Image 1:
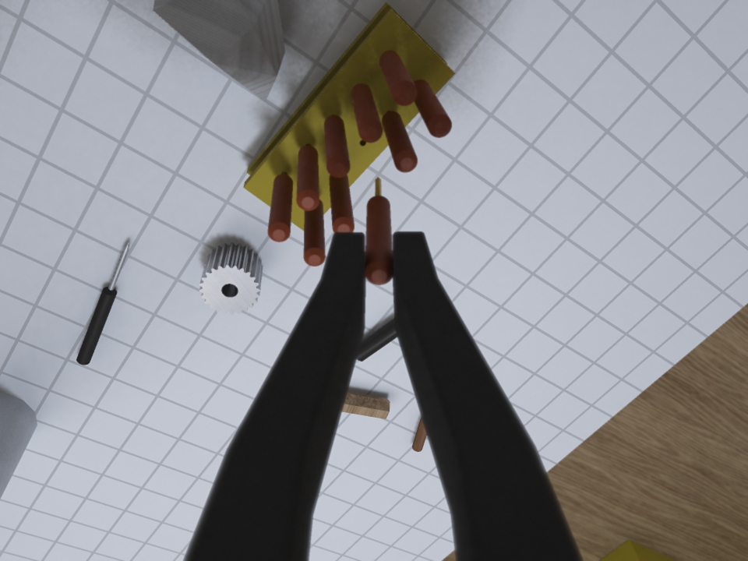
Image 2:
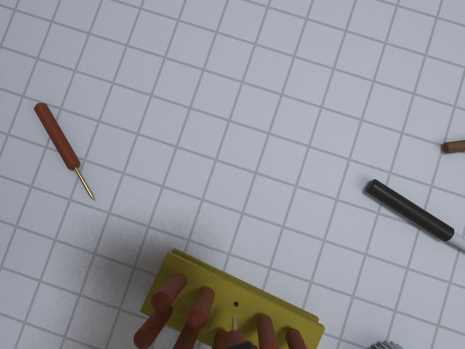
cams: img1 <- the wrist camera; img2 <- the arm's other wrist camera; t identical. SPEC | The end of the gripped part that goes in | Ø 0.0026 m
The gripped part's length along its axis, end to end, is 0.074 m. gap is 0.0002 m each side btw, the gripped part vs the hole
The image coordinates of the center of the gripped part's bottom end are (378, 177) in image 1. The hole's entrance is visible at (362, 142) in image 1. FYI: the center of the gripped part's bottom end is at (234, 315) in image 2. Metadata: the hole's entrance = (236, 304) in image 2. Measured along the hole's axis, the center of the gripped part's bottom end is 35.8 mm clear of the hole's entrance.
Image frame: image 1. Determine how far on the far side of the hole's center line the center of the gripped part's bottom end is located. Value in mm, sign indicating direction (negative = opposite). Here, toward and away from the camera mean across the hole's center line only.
2

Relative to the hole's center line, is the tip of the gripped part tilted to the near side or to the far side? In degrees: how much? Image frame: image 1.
far side, 1.4 degrees

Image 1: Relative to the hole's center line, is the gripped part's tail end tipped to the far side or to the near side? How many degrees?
near side, 1.4 degrees

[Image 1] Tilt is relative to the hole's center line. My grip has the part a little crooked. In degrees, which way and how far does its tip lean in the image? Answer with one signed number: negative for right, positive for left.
-5.0°
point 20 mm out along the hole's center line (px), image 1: (366, 159)
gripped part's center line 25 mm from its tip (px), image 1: (378, 204)
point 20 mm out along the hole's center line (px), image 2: (235, 314)
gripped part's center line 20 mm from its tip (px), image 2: (234, 333)
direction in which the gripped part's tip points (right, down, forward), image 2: [0.00, 0.00, 1.00]
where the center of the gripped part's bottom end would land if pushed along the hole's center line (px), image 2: (236, 297)
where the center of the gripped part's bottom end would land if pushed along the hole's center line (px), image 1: (370, 145)
